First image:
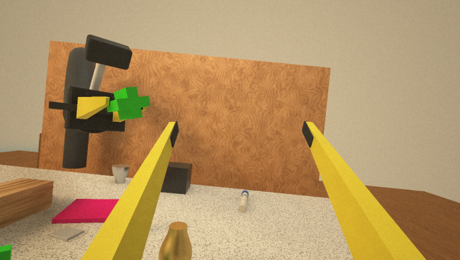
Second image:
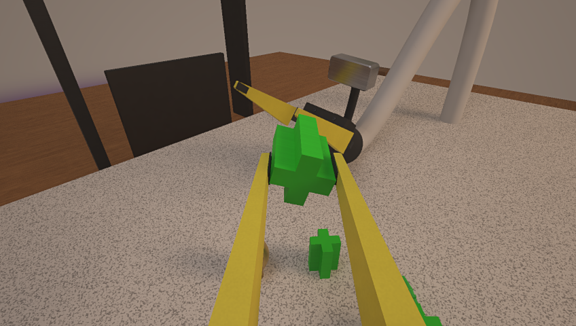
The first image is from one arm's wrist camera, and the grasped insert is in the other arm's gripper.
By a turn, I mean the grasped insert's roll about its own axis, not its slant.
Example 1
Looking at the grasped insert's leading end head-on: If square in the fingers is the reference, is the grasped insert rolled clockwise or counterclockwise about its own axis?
counterclockwise
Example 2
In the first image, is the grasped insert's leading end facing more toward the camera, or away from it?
toward
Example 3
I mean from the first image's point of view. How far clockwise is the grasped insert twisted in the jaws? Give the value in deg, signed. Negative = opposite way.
-16
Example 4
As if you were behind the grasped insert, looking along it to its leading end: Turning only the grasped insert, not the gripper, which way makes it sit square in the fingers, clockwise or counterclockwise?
counterclockwise
